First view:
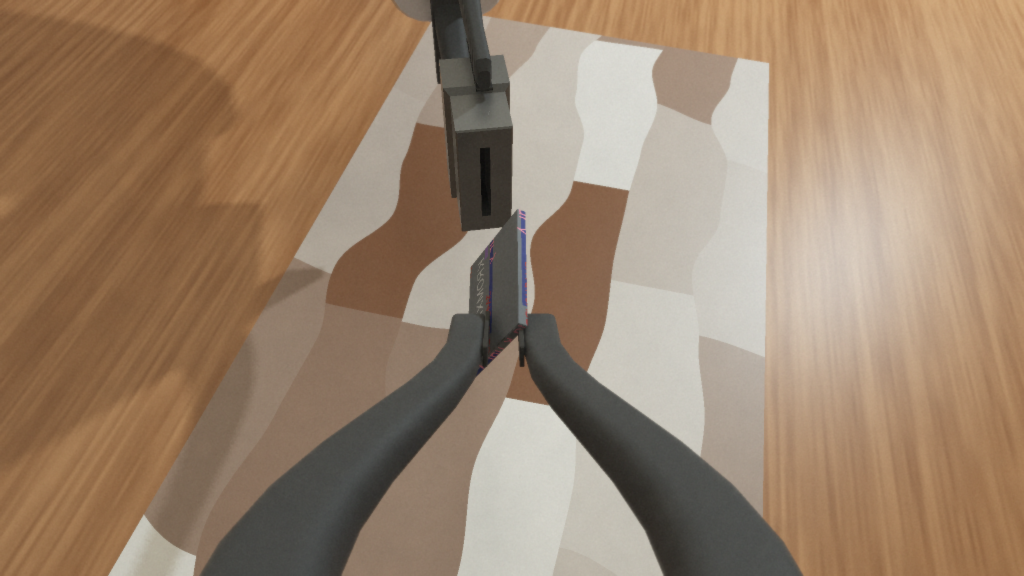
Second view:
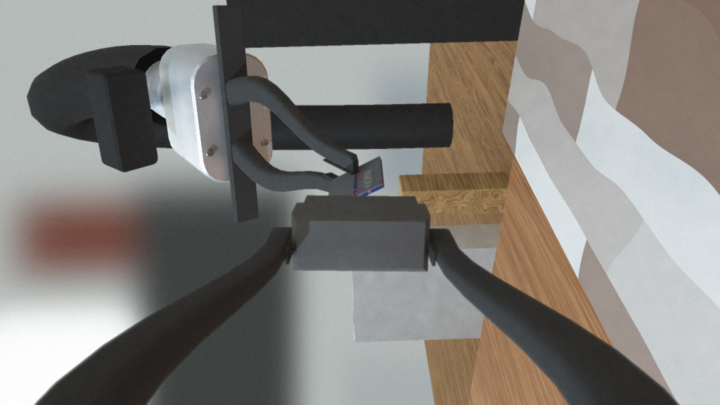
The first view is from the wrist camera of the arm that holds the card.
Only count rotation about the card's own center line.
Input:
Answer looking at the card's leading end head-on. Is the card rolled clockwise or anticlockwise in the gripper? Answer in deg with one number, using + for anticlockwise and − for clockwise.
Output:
28
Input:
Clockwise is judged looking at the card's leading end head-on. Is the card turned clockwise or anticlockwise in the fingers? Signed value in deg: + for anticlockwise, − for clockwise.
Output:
28
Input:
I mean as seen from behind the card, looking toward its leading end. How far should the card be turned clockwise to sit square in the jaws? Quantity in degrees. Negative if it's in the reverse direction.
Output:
-28
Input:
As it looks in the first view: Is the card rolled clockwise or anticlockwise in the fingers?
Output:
clockwise
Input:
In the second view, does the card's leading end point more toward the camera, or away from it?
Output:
toward
